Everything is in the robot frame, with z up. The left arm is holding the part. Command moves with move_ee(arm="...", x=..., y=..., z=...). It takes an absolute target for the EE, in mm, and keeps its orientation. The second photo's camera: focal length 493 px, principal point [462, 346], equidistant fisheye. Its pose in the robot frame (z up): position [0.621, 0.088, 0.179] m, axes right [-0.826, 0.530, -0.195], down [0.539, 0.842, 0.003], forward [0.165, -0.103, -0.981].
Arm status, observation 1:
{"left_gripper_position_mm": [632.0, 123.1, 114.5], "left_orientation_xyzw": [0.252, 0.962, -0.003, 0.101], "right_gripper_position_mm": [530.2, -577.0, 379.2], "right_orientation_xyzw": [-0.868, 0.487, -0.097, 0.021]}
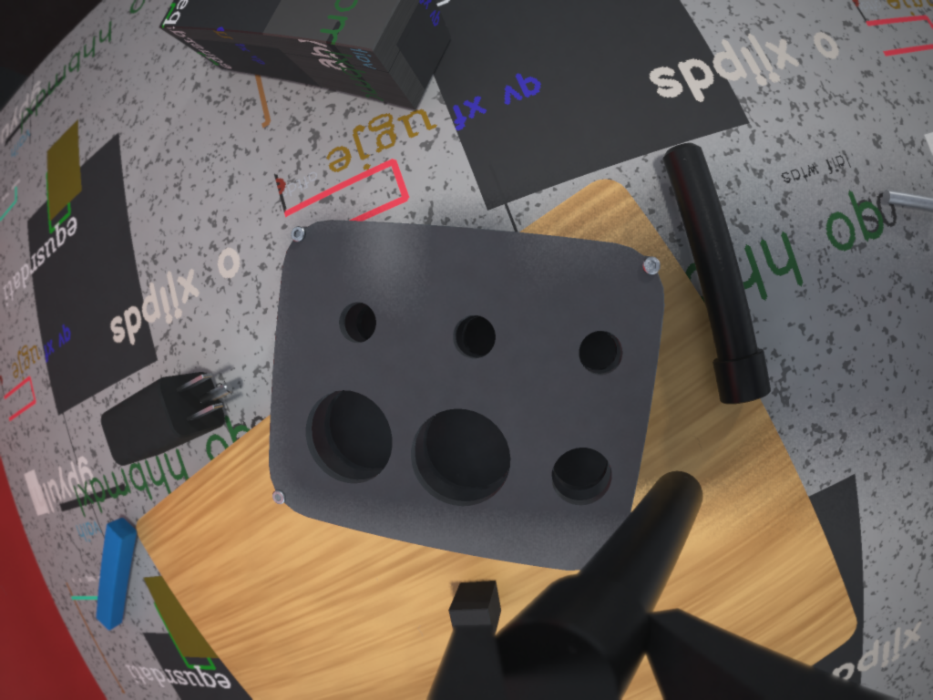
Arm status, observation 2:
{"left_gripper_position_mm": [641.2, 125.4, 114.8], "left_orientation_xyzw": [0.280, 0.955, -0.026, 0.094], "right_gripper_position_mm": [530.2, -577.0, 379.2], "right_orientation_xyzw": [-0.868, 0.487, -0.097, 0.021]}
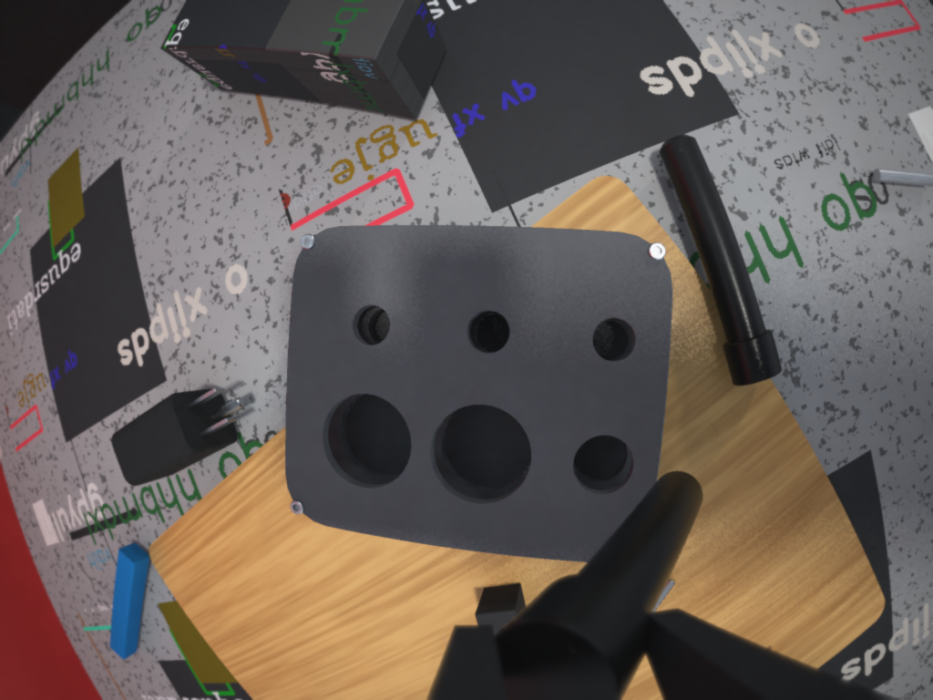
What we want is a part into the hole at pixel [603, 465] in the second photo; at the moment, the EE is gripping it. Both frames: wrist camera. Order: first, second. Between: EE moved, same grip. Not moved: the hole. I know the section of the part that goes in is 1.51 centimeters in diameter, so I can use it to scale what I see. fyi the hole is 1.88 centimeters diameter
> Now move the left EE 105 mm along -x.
move_ee(arm="left", x=536.2, y=125.4, z=114.8)
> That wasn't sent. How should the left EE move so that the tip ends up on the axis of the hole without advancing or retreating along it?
move_ee(arm="left", x=655.9, y=108.8, z=114.8)
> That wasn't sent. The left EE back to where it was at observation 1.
move_ee(arm="left", x=632.0, y=123.1, z=114.5)
